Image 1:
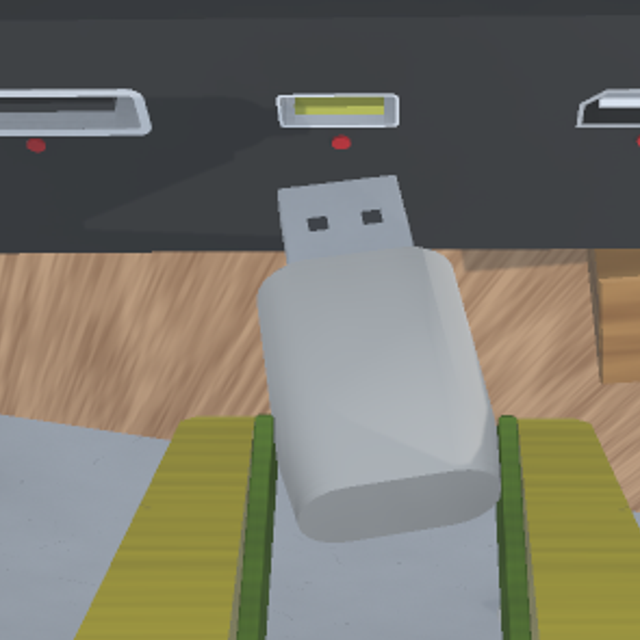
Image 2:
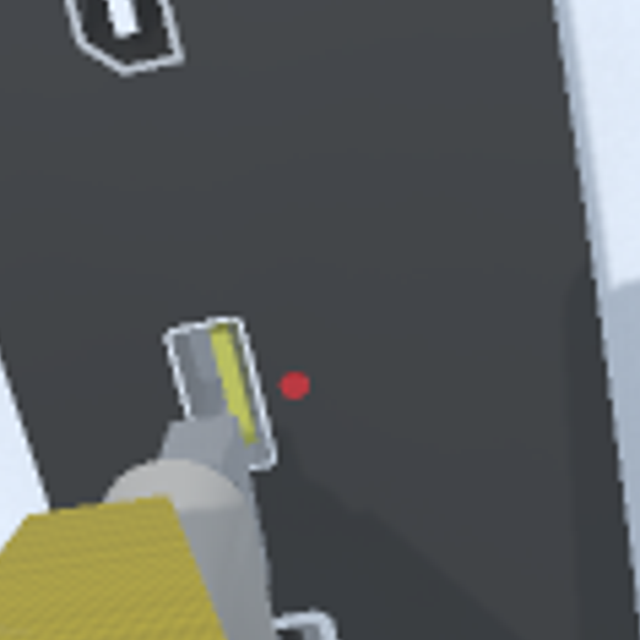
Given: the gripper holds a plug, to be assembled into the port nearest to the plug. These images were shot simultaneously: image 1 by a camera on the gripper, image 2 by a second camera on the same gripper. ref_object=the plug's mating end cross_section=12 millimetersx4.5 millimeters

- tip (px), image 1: [337, 196]
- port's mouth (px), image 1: [338, 110]
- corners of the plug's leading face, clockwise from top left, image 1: [276, 187], [395, 172], [396, 204], [279, 219]
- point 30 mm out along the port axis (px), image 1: [329, 357]
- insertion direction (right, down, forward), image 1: [-0.01, -0.81, 0.59]
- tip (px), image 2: [221, 499]
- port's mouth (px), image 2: [222, 399]
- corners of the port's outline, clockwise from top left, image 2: [168, 333], [236, 319], [272, 461], [207, 475]
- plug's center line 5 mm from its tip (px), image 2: [210, 536]
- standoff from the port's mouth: 11.8 mm
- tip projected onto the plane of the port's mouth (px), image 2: [212, 397]
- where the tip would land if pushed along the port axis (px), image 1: [340, 107]
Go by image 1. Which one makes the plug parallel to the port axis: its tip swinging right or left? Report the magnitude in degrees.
right, 10°
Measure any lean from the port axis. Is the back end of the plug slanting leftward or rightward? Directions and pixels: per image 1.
It slants rightward.
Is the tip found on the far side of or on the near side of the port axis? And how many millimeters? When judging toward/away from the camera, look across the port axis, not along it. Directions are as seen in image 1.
near side, 0.6 mm
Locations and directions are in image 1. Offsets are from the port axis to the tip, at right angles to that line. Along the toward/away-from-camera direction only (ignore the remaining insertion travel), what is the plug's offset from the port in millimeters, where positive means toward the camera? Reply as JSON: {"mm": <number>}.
{"mm": 0.6}
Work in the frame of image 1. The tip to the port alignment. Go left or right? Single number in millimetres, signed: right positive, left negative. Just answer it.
-0.2
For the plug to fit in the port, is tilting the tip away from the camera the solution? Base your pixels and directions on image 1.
No
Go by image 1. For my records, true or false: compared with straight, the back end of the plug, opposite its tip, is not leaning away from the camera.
True
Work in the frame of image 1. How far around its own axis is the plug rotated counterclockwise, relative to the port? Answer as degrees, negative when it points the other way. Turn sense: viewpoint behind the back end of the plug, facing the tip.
-2
